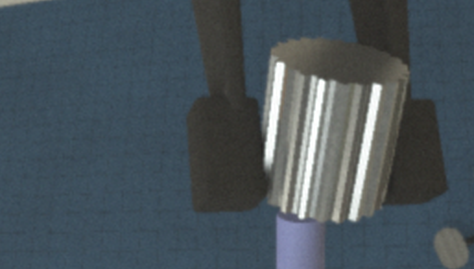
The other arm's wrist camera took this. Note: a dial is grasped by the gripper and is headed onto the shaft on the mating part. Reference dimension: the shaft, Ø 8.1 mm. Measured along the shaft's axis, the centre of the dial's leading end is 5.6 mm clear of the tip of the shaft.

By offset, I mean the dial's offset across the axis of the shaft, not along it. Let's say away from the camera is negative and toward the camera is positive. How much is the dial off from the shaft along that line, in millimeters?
+2.9 mm

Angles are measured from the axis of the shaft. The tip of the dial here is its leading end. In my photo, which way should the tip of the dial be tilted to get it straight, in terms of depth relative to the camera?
Toward the camera

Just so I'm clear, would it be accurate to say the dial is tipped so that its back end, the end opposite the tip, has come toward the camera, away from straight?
Yes

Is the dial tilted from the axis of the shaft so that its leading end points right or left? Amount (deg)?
7° left
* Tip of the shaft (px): x=301, y=214
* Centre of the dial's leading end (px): x=320, y=188
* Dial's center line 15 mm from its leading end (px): x=333, y=103
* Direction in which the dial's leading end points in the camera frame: [-0.12, 0.86, 0.49]
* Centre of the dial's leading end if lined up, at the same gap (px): x=301, y=182
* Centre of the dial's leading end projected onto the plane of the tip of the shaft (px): x=319, y=220
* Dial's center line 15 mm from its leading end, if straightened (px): x=321, y=97
